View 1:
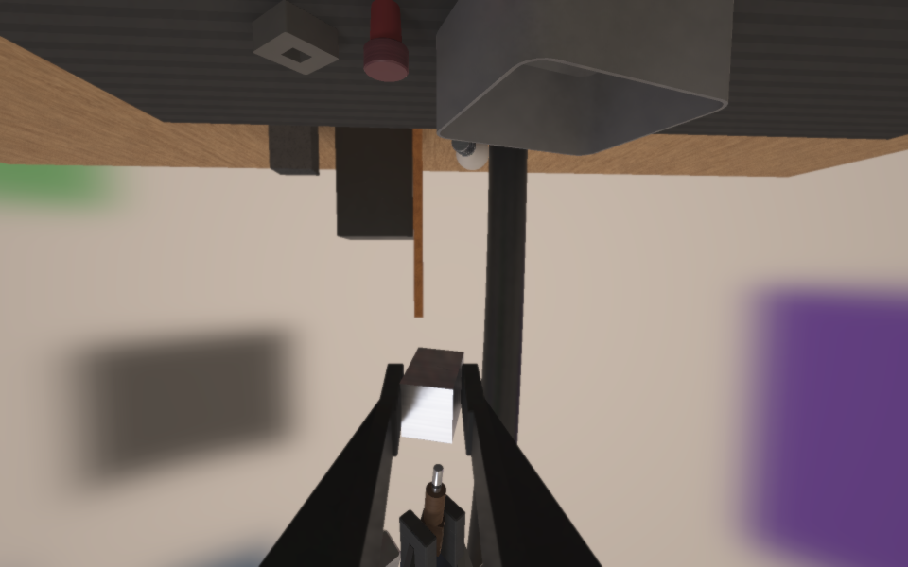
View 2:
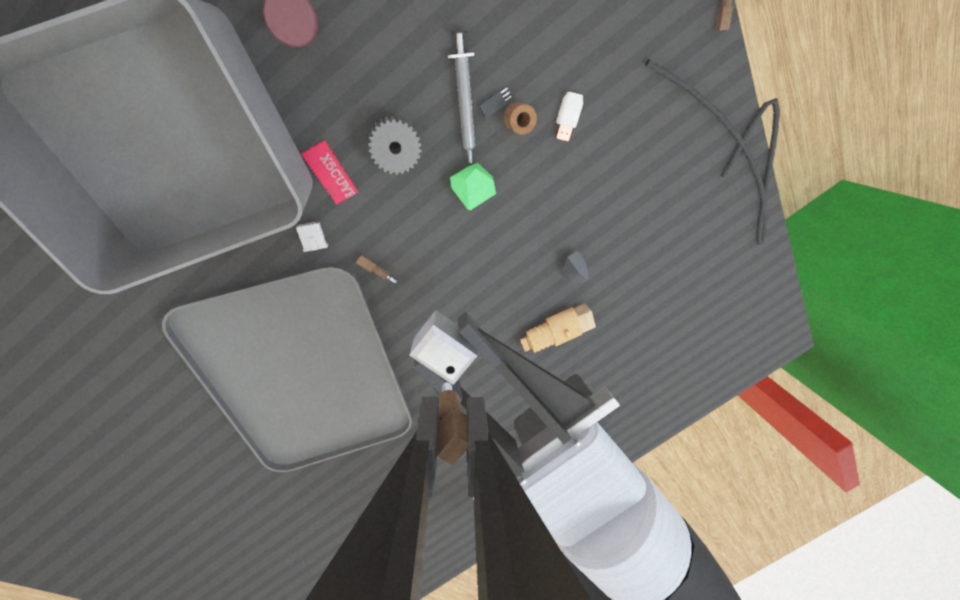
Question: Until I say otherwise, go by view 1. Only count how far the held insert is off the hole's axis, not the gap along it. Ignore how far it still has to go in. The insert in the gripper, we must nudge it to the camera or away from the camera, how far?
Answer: To the camera, 1.6 mm.
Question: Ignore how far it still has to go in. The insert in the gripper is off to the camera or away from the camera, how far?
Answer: Away from the camera, 1.6 mm.
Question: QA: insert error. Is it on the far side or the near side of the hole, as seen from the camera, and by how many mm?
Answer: Far side, 1.6 mm
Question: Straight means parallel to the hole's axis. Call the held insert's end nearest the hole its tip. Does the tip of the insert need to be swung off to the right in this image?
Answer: No.
